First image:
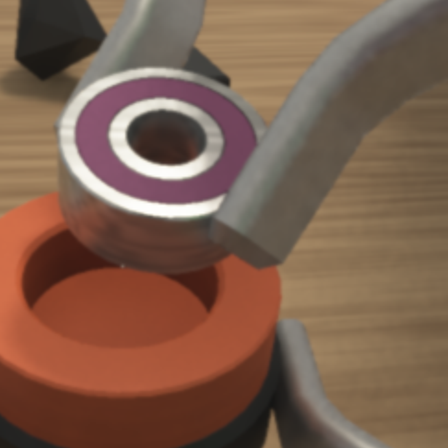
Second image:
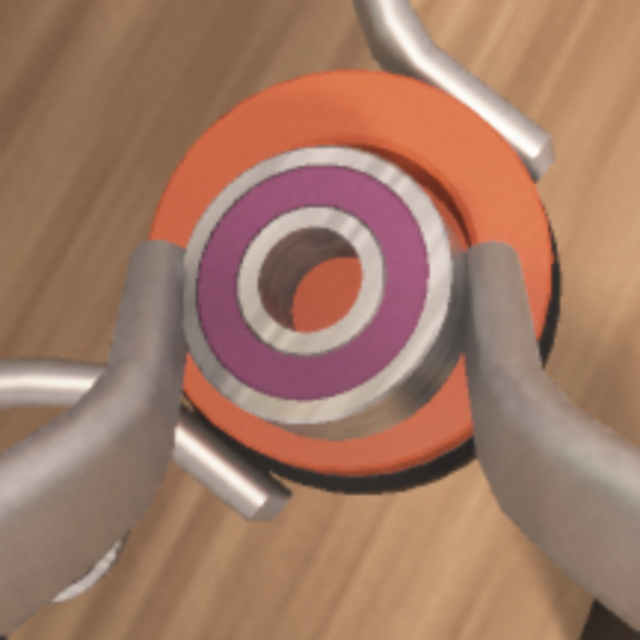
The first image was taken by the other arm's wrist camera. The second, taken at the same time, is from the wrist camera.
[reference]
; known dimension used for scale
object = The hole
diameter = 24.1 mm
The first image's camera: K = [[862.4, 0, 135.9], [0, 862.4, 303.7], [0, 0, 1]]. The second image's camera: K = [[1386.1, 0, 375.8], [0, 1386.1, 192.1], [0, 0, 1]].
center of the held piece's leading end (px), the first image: [158, 194]
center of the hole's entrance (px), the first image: [120, 273]
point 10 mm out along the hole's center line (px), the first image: [121, 207]
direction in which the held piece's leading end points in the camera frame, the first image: [-0.08, 0.59, 0.81]
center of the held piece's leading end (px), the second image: [340, 306]
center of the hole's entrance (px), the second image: [346, 262]
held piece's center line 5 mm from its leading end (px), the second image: [324, 291]
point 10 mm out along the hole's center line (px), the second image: [335, 240]
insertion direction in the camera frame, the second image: [0.07, 0.24, 0.97]
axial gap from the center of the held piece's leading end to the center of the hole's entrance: 9.1 mm
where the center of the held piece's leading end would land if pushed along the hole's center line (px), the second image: [350, 322]
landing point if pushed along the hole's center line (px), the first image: [155, 254]
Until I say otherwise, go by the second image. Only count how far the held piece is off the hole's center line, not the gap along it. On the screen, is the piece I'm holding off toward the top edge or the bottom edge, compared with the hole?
bottom
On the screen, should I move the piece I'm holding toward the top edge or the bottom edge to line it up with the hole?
top
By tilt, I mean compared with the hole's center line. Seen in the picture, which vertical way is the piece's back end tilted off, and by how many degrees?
Up, 4.9°
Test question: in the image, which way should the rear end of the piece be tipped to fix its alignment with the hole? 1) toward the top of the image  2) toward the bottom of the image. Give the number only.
2
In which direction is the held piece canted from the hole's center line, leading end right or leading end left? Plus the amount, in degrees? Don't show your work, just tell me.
right, 10.8°
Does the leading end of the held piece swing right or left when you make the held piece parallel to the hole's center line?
left
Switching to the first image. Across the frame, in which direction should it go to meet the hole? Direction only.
left
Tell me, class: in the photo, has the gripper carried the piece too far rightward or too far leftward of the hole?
It has carried it too far rightward.
